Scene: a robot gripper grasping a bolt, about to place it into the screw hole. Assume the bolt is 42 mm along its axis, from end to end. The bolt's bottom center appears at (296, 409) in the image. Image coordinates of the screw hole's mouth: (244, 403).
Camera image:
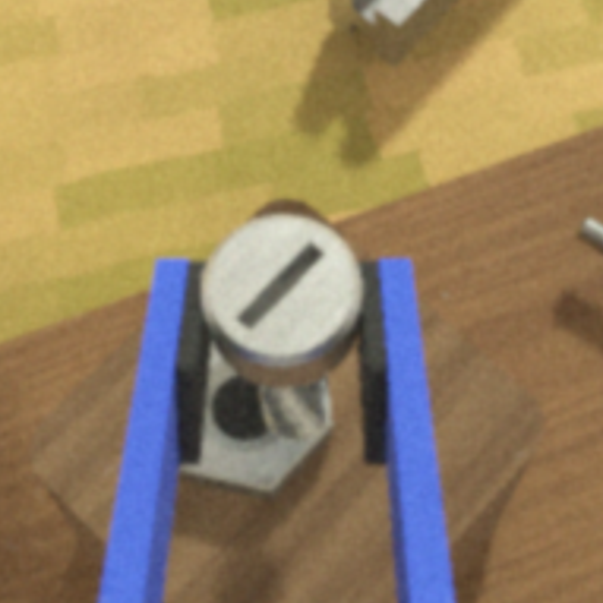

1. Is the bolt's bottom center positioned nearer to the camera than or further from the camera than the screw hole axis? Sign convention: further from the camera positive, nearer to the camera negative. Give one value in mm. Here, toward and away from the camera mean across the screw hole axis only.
-3.6

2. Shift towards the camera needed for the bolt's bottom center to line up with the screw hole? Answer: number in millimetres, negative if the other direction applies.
-3.6

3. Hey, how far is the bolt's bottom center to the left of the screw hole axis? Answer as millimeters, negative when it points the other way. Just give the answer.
-6.2

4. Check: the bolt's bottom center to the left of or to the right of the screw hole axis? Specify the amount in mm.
Right, 6.2 mm

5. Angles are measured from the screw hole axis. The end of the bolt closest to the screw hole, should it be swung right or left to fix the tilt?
It should be swung left.

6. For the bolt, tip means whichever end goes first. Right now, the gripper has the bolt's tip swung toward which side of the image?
Right

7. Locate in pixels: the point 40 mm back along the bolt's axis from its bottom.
(281, 292)

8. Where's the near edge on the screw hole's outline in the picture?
(246, 437)

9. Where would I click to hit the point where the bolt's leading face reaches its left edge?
(264, 412)

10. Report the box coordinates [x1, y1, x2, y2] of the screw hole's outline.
[209, 369, 279, 437]

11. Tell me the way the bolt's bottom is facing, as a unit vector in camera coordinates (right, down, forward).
[0.03, 0.45, 0.89]

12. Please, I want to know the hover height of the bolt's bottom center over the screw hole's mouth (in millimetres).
8.1 mm

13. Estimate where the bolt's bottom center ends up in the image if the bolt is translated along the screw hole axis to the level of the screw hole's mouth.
(296, 427)
